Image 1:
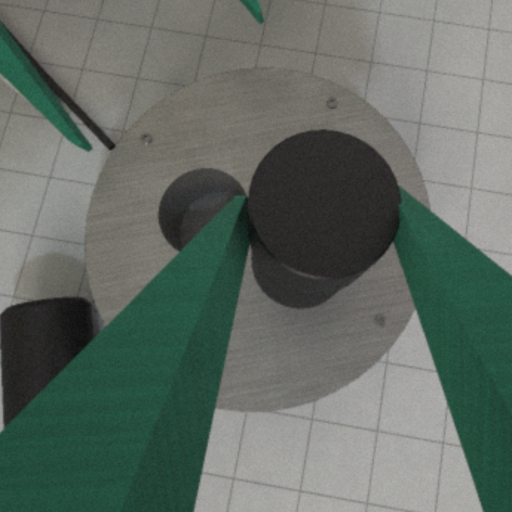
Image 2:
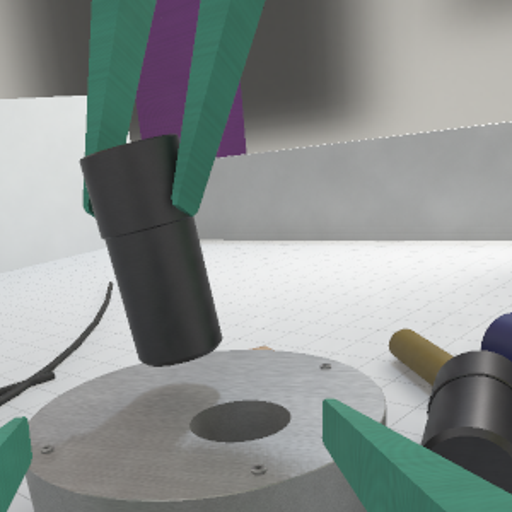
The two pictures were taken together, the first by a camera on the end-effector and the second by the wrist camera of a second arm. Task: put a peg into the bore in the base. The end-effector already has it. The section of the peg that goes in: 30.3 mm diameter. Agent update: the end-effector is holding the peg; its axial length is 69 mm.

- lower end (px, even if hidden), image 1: (299, 259)
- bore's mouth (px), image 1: (203, 211)
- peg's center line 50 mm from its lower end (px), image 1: (316, 222)
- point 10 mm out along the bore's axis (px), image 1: (198, 205)
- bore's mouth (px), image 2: (239, 419)
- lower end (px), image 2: (181, 353)
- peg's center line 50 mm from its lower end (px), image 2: (144, 209)
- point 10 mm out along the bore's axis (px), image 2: (236, 389)
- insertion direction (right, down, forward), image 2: [0.13, 0.93, 0.35]
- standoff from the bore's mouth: 13 mm
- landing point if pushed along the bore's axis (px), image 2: (186, 387)
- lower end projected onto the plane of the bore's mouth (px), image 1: (301, 265)

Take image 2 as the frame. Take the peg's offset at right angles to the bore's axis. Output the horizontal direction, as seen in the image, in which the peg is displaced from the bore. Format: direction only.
left

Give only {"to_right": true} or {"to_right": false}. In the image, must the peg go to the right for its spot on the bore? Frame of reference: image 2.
{"to_right": true}

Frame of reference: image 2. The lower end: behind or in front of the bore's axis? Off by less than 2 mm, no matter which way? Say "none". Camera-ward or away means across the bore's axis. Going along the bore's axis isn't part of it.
behind

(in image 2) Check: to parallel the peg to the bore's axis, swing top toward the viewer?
yes

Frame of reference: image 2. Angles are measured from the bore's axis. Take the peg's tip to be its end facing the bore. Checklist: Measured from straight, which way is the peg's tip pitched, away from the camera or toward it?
The tip is pitched 2.5° toward the camera.

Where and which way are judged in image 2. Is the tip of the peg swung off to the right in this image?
Yes.

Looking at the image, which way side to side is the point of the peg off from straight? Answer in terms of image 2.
Right
